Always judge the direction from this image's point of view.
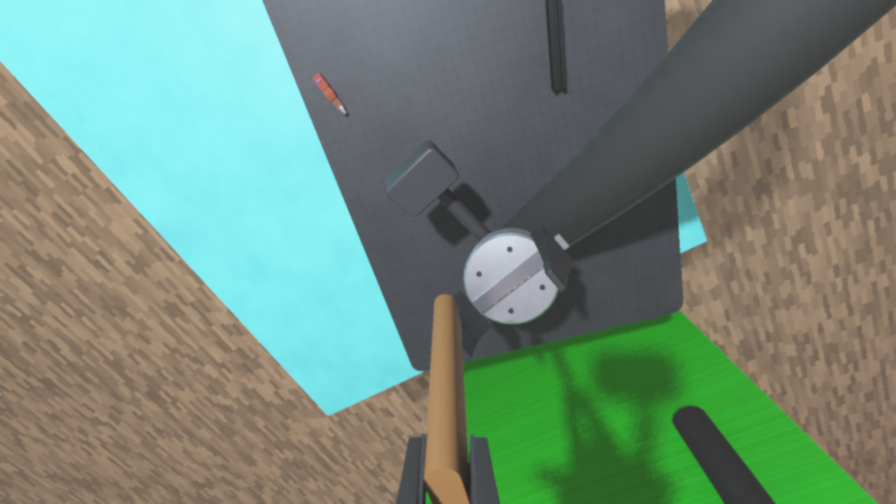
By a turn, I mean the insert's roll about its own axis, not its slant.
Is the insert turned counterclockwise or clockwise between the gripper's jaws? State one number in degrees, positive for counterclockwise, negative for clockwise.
14
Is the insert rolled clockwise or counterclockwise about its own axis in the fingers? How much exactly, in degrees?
counterclockwise, 14°
